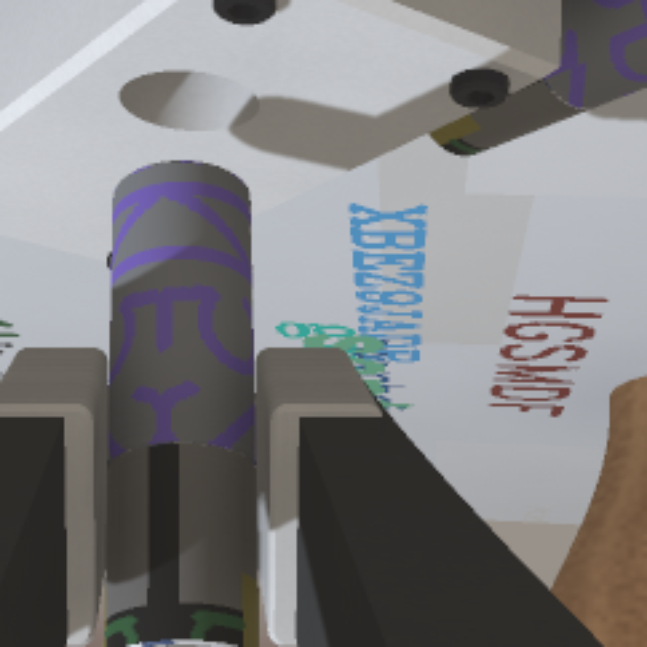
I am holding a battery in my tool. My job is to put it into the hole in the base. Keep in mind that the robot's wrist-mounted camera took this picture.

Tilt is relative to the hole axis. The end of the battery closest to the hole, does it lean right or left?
It leans left.
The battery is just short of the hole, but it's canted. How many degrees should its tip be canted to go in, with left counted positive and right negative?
-4°
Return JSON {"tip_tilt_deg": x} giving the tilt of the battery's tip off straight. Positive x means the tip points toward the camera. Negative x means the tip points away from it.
{"tip_tilt_deg": -11}
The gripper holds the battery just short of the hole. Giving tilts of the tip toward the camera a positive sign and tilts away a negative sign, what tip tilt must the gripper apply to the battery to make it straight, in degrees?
+11°
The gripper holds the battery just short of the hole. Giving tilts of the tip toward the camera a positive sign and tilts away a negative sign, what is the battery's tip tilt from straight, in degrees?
-11°
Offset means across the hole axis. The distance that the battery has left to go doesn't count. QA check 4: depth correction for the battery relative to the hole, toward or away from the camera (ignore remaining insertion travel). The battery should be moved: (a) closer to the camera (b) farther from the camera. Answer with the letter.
b
